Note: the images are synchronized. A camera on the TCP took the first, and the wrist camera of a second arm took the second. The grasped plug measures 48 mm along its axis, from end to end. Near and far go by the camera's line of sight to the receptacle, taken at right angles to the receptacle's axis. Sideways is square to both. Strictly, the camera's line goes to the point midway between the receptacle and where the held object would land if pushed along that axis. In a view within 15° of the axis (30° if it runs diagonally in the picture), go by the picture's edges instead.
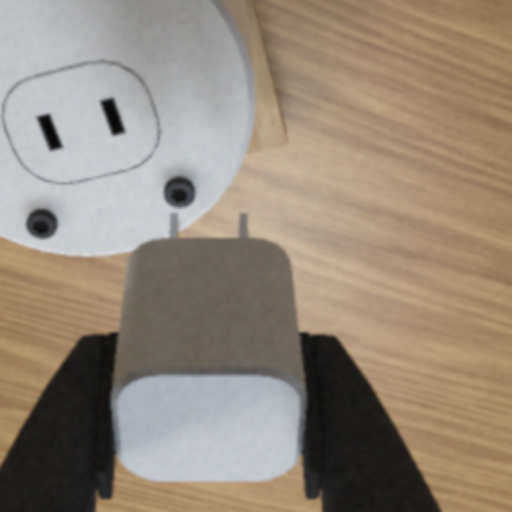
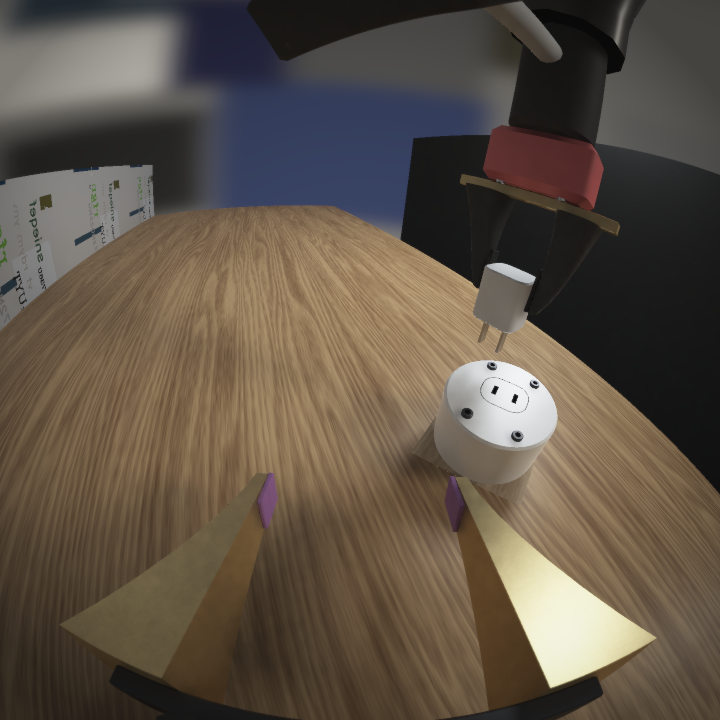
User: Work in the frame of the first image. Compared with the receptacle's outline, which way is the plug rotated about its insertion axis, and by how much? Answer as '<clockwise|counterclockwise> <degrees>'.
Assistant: clockwise 15
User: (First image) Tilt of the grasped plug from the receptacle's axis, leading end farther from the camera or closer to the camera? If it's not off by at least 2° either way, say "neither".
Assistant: Closer
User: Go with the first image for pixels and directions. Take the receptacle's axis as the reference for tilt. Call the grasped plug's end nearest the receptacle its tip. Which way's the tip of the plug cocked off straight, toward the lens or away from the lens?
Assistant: Toward
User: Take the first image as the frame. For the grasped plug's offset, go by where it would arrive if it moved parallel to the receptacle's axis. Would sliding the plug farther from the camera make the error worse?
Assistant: Yes
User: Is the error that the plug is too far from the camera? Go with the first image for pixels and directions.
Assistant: Yes
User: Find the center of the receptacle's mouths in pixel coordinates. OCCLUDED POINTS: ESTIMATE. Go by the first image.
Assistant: (81, 124)
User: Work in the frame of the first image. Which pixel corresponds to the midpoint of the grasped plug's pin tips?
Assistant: (208, 224)
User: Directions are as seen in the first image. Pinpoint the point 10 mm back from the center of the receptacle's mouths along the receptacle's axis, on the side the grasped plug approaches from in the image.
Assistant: (73, 148)
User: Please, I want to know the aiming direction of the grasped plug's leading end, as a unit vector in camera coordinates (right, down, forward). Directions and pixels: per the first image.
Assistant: [0.00, -0.61, 0.79]
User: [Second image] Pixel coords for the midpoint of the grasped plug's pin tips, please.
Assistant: (489, 346)
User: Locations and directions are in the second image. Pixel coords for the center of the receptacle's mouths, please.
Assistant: (504, 394)
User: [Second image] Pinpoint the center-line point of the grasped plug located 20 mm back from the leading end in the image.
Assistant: (499, 317)
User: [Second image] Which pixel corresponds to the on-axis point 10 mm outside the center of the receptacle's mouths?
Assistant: (510, 381)
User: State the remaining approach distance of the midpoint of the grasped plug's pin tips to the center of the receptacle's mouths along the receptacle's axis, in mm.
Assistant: 12 mm
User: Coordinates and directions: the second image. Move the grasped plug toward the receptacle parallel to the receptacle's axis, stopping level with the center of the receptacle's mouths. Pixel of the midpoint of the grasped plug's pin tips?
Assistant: (484, 361)
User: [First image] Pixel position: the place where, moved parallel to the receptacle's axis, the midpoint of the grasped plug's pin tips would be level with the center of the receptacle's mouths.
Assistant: (209, 193)
